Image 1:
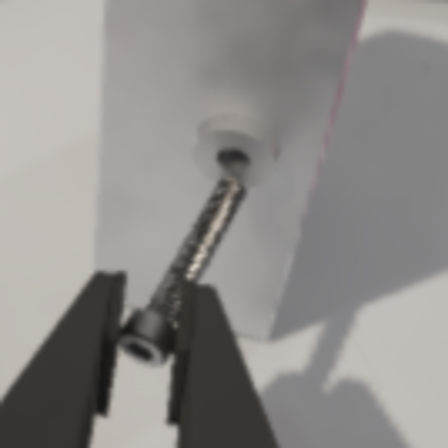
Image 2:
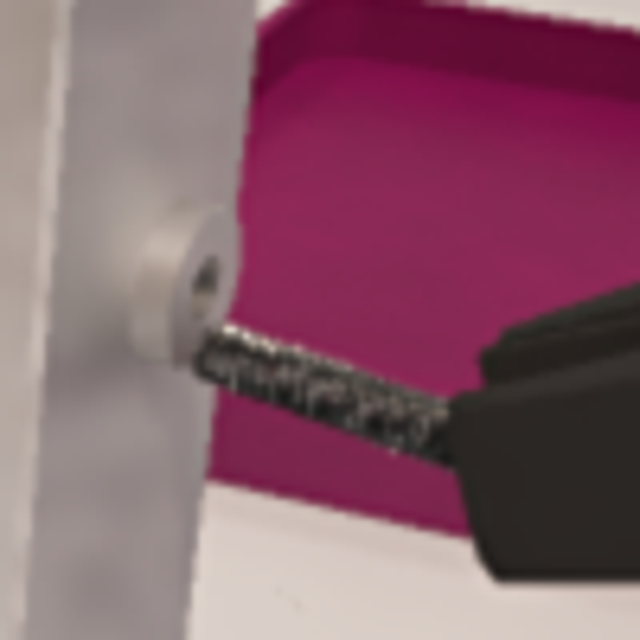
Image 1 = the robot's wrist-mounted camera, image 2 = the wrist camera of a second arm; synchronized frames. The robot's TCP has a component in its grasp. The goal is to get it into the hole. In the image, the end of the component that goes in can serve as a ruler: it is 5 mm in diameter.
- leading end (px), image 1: [233, 186]

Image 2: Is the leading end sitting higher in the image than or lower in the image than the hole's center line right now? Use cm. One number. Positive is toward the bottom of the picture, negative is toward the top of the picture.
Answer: 0.5

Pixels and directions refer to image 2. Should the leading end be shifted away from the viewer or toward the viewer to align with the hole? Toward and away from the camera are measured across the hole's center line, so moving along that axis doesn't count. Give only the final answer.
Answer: toward

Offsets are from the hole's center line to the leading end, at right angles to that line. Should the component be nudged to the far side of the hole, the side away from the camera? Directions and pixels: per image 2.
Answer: No
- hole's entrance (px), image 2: [205, 288]
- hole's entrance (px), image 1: [233, 160]
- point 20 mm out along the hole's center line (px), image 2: [445, 343]

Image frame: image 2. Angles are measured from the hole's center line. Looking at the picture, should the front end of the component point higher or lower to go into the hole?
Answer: lower
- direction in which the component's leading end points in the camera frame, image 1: [0.44, -0.71, 0.55]
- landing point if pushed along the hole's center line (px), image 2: [202, 348]
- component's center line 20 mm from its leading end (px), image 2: [421, 426]
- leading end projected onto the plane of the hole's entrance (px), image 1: [233, 184]

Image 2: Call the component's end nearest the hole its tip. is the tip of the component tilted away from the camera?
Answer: yes

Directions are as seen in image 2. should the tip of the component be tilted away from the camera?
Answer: no
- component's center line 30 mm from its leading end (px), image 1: [148, 338]
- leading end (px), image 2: [209, 350]
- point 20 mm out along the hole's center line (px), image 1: [204, 266]
